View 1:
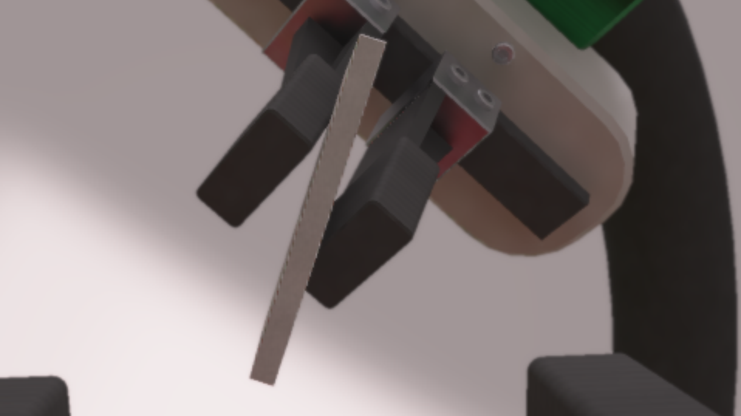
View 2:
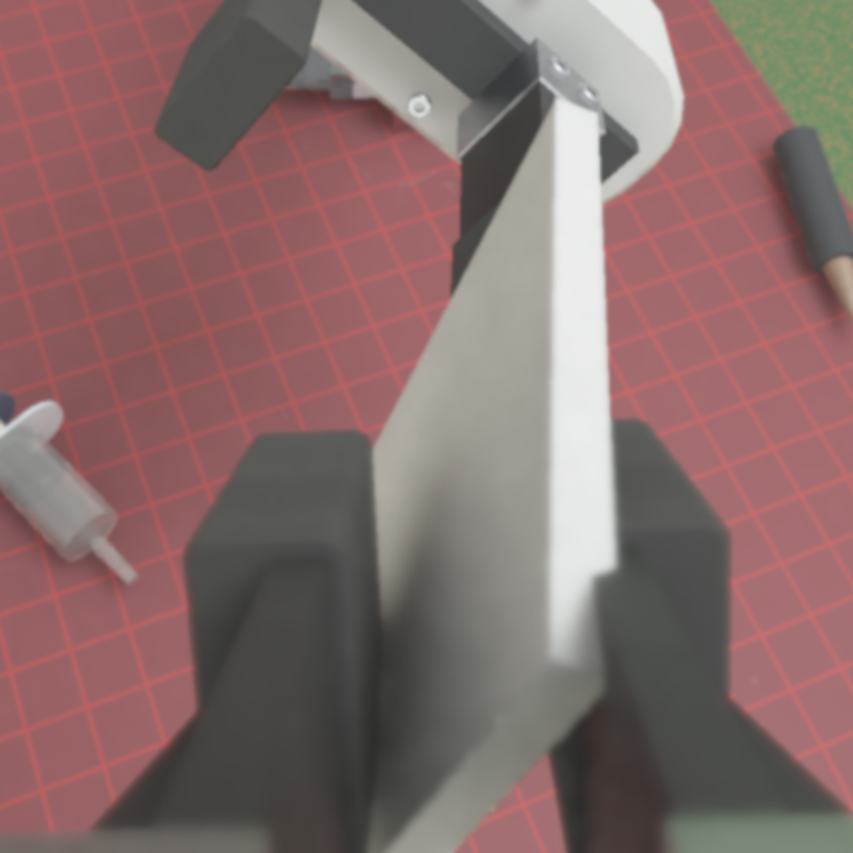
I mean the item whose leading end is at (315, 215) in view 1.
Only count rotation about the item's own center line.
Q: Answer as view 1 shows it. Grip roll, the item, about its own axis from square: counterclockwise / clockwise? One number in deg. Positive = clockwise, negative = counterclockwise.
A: -23

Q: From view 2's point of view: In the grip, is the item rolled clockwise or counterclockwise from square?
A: clockwise
